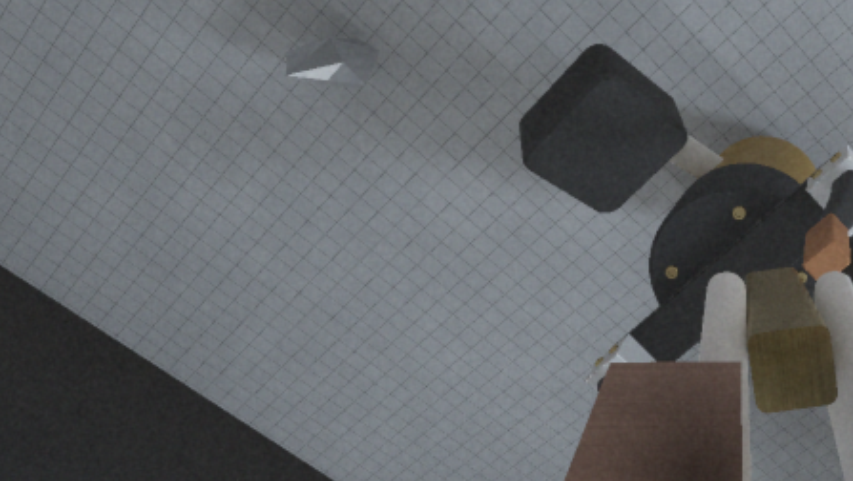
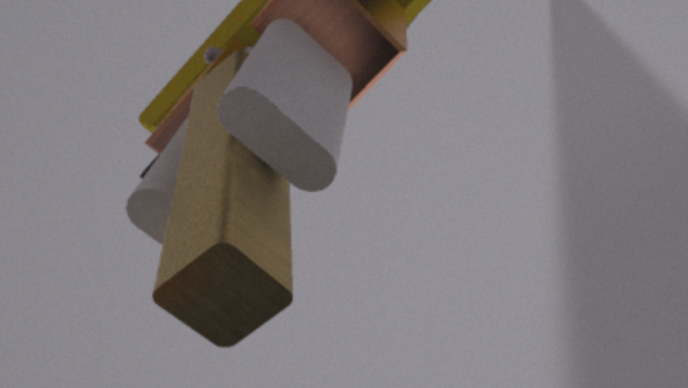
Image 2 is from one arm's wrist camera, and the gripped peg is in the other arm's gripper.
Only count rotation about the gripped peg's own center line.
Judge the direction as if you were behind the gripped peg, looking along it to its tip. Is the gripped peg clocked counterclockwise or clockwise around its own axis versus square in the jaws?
counterclockwise
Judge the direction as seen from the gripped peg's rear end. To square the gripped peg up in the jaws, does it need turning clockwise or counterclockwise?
clockwise
